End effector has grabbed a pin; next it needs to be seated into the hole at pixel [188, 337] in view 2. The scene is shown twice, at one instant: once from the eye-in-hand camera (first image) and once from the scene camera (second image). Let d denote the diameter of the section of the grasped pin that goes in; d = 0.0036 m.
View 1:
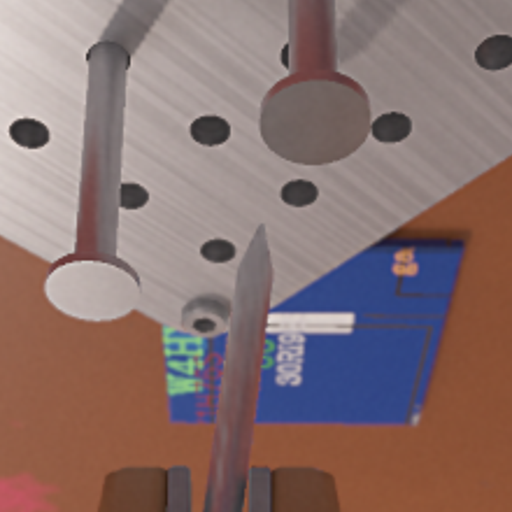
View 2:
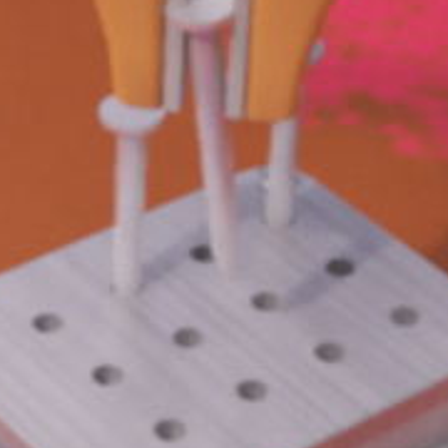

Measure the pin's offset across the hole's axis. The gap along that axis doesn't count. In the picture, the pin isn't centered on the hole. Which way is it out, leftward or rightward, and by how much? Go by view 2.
Rightward, 5 mm
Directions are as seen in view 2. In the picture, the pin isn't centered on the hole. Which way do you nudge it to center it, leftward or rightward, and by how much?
Leftward, 5 mm
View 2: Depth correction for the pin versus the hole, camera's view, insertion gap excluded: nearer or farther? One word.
farther
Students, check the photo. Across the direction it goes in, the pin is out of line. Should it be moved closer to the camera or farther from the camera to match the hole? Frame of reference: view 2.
Farther
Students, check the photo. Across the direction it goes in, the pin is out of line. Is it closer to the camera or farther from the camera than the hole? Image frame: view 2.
Closer
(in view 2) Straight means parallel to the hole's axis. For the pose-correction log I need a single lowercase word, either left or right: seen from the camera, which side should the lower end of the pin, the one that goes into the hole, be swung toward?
left
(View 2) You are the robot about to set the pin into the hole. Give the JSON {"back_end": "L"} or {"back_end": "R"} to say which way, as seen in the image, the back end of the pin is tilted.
{"back_end": "L"}
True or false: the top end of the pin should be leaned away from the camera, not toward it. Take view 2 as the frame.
True
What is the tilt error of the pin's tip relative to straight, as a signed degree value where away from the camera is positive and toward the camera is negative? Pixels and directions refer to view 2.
+5.4°
